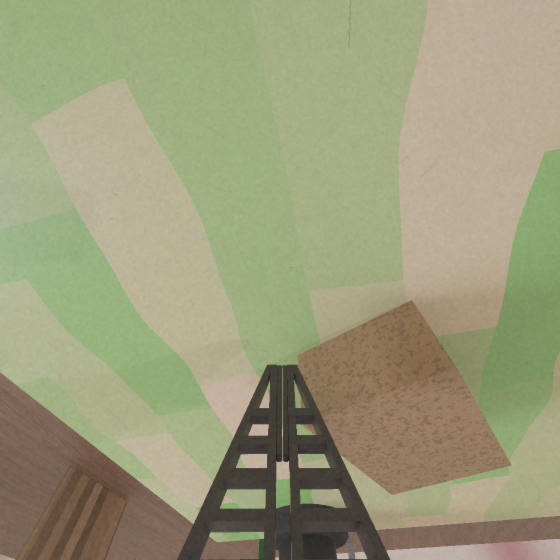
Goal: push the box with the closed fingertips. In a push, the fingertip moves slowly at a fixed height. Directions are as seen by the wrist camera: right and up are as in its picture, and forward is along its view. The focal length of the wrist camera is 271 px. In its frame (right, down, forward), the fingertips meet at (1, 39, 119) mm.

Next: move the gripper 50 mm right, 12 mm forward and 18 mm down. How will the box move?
It slides, and turns clockwise by about 15° (seen from above).

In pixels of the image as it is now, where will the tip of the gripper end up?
(385, 396)

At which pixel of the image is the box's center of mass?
(400, 408)

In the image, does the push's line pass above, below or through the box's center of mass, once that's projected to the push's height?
Above it

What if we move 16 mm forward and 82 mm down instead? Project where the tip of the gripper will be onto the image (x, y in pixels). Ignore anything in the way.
(281, 522)

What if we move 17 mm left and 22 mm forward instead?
(249, 353)

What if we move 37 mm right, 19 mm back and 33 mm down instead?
(381, 472)
